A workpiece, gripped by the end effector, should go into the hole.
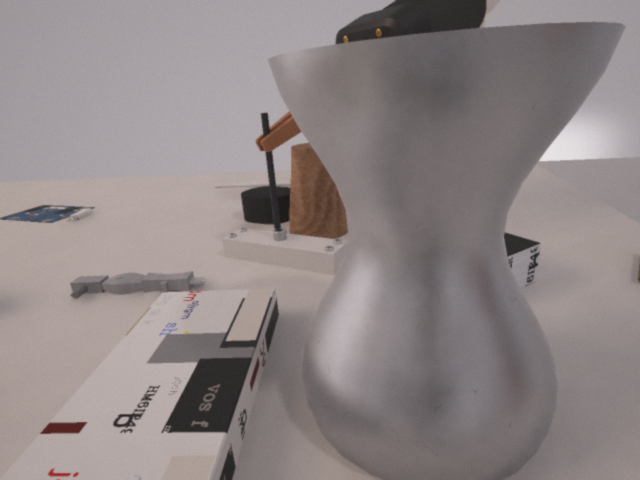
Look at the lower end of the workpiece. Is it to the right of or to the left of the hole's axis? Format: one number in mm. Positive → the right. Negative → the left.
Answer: -1.1

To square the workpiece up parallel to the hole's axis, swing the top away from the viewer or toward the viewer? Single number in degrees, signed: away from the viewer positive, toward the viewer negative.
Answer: 0

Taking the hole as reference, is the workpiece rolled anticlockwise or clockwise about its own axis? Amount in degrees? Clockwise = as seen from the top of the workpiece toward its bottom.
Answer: Hard to tell from this view: probably between 27 deg clockwise and 41 deg anticlockwise. I'd look again from closer, or from another side.

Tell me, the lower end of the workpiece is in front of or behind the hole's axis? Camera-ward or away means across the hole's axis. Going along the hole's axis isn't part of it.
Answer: Behind
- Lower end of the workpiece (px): (277, 228)
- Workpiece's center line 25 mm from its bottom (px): (273, 193)
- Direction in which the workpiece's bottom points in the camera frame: [0.07, 0.93, 0.36]
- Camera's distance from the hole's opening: 27.7 cm

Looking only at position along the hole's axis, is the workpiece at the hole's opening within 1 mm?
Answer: Yes
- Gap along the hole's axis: 0.1 mm
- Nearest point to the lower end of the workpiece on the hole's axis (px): (279, 229)
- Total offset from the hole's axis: 3.6 mm
